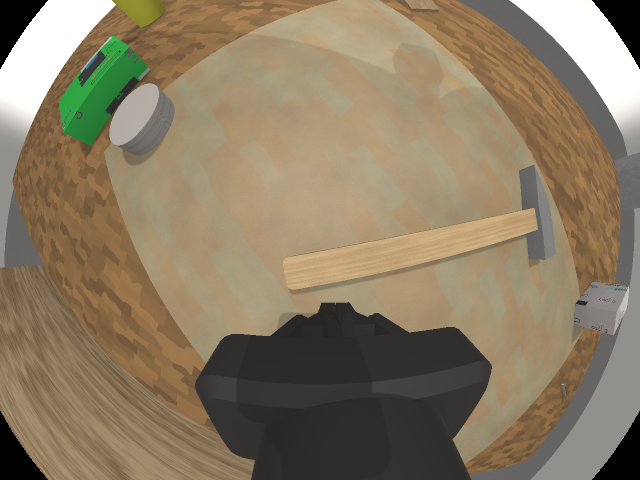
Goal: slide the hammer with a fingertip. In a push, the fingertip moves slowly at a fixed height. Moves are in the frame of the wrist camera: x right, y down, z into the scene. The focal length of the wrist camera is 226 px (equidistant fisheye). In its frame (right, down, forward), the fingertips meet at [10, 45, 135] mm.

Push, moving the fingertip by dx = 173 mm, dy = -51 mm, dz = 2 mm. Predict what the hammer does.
It slides along with almost no turn.
